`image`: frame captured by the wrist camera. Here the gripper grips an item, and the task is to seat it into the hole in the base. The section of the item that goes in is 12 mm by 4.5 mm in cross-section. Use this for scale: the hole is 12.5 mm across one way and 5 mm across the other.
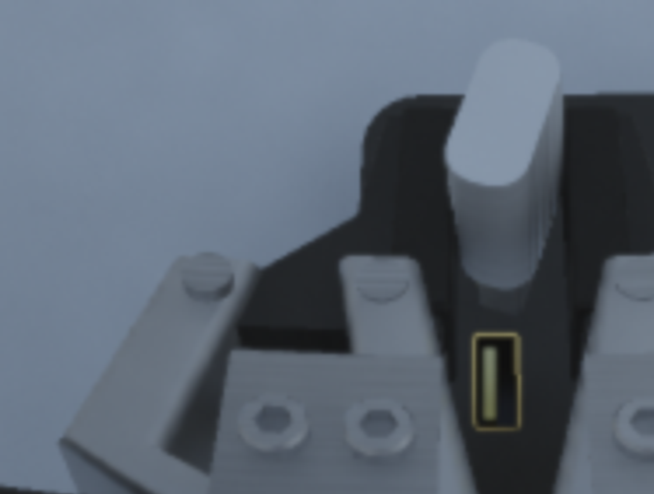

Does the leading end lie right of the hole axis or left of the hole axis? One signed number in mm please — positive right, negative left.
+2.7

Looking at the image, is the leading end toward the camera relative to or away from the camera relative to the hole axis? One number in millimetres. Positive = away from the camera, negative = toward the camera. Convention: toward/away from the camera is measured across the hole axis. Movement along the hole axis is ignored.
+5.2

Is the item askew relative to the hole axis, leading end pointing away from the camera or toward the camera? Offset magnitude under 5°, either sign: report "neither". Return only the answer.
neither

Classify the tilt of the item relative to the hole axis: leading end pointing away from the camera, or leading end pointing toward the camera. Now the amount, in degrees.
0°

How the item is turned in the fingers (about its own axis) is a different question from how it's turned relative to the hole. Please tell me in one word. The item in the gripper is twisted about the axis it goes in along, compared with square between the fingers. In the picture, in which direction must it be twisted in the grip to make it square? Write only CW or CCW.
CCW

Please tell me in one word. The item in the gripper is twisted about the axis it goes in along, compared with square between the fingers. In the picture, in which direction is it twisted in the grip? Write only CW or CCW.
CW

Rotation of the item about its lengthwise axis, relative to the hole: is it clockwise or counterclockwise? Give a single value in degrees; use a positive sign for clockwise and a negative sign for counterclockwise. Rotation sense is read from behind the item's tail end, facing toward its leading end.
+18

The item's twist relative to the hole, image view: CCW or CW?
CW

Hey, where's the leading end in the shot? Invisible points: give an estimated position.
(516, 263)

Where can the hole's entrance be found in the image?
(496, 381)

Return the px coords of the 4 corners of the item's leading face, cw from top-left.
(513, 211), (552, 221), (520, 317), (480, 306)

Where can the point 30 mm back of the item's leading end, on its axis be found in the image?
(506, 146)

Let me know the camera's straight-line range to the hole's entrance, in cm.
18.8 cm

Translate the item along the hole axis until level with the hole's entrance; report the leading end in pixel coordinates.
(517, 342)
